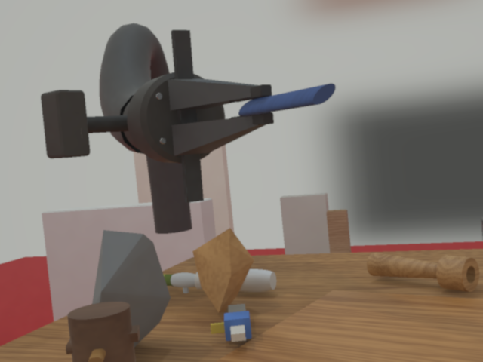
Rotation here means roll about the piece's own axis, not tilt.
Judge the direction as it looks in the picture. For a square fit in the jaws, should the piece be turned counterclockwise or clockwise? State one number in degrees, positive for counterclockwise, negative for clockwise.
-29
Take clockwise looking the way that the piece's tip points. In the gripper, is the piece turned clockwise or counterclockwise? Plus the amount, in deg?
29 deg clockwise
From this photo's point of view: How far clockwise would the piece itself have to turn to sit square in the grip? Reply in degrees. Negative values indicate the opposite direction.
29
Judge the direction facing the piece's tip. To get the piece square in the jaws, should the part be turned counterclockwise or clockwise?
Clockwise
